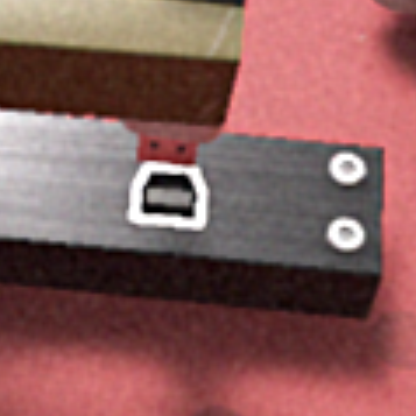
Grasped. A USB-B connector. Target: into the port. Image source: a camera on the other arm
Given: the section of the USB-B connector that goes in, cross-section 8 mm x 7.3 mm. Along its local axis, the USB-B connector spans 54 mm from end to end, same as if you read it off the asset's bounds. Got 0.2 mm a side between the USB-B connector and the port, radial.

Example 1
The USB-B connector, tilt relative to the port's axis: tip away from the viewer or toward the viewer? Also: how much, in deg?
Hard to tell from this view: probably between 9° toward and 21° away. A closer look or another angle would help.
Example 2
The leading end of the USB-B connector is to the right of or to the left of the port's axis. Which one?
left
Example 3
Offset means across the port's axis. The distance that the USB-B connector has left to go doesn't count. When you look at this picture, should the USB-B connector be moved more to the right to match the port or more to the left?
right
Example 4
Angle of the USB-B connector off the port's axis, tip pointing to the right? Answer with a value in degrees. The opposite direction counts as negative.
0
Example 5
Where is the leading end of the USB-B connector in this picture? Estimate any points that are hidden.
(167, 143)
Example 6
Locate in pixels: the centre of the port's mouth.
(169, 194)
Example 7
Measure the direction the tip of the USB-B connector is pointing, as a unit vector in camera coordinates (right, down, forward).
[-0.02, 0.53, 0.85]
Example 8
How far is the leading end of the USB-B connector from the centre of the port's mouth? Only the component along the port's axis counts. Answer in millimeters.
14.1 mm
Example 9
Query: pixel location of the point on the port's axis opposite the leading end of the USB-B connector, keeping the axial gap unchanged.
(176, 145)
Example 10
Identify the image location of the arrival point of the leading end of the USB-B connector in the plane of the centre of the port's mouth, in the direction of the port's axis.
(160, 192)
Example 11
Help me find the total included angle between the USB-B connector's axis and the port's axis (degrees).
0°
